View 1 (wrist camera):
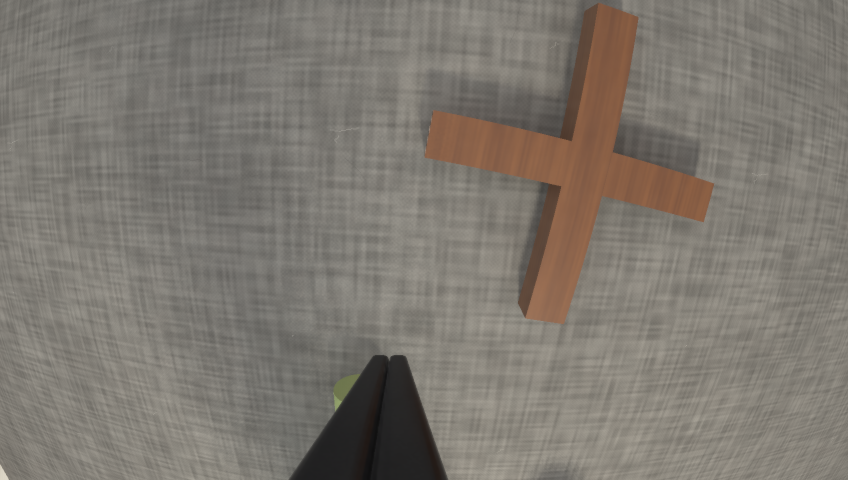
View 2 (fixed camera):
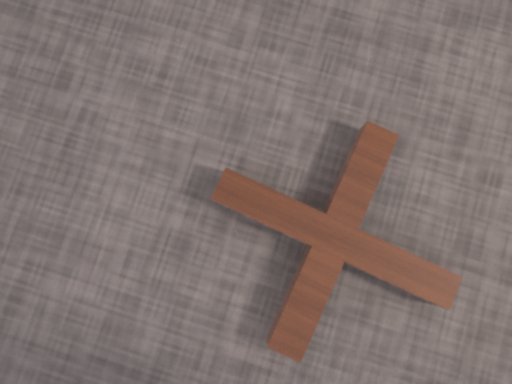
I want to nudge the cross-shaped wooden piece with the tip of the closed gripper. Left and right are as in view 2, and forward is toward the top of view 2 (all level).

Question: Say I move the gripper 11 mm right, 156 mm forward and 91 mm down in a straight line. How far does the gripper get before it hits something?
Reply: All the way
